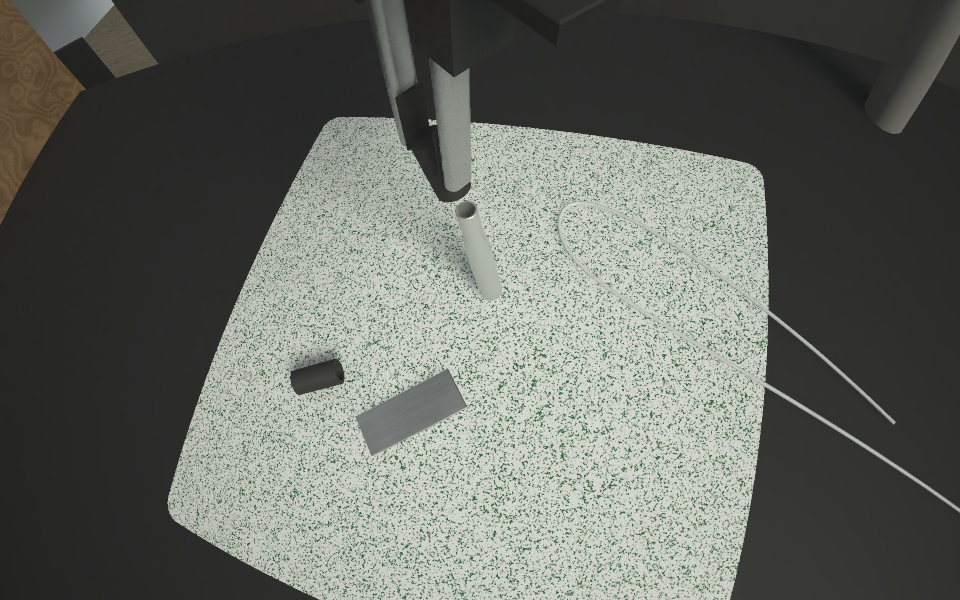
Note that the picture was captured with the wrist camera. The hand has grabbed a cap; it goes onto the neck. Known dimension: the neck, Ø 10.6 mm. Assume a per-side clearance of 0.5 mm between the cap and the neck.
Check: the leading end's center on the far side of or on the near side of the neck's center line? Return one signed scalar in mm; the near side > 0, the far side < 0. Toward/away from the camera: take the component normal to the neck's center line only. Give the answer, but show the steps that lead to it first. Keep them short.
Leading end at [453, 189], neck at [466, 209]
Gap along the axis ≈ 13.6 mm
Pushed straight on, it lands at [459, 207]
Its miss has a component of 4.4 px to the far side
Scale that way ≈ 1.71 px/mm
Offset = 4.4 / 1.71 = 2.6 mm
Answer: -2.6
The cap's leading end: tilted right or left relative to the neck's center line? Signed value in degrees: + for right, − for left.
7
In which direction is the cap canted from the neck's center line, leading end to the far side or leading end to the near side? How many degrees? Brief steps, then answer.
Leading end at [453, 189]
30 mm back along its center line: [428, 138]
If it were straight, that would be at [439, 144]
The difference has a component of 10.8 px to the far side
At about 1.73 px/mm, that's 10.8 / 1.73 = 6.2 mm
Its back end leans asin(6.2 / 30) = 12° that way, so its leading end points to the near side
Answer: Near side, 12 deg
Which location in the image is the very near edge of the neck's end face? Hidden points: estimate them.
[469, 218]
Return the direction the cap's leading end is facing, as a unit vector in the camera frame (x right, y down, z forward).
[0.31, 0.54, 0.78]
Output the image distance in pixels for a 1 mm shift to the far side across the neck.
1.7
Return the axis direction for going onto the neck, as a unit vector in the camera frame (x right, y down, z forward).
[0.15, 0.41, 0.90]
